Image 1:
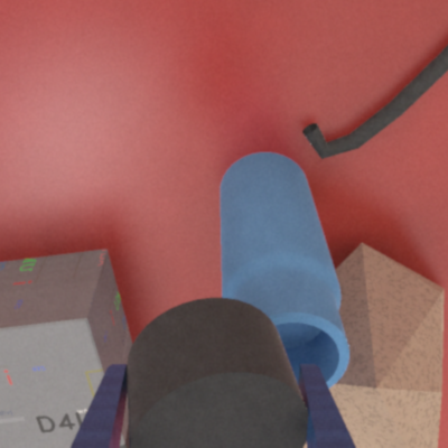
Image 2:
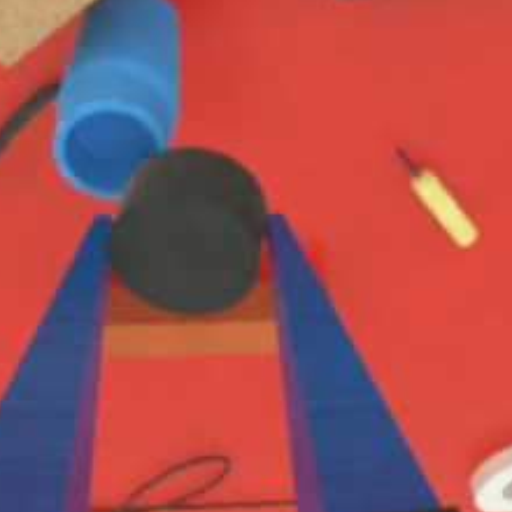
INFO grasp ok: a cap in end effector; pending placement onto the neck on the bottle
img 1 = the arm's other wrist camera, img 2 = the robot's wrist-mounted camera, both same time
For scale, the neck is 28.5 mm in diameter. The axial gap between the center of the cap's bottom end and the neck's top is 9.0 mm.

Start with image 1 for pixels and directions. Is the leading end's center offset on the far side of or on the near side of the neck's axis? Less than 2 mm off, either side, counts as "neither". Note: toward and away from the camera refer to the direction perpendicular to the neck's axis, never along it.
near side

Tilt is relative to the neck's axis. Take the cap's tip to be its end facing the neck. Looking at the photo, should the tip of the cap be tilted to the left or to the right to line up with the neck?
To the right.

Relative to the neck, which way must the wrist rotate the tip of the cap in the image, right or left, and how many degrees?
Right, 10 degrees

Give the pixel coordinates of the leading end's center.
(205, 359)

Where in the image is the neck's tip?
(291, 360)

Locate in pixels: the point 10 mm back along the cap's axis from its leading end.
(213, 397)

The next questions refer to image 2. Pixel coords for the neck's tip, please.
(110, 152)

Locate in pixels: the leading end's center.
(196, 206)

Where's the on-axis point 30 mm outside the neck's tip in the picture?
(99, 227)

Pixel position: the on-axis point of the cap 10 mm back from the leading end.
(189, 232)

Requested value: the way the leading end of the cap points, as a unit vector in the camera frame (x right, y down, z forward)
[0.16, -0.44, 0.88]

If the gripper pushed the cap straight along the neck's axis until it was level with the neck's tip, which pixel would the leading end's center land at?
(195, 185)

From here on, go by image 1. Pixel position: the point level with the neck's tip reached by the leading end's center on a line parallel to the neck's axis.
(205, 328)

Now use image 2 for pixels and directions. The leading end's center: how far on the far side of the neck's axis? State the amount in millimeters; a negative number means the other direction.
8.0

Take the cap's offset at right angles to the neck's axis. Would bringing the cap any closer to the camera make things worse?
No
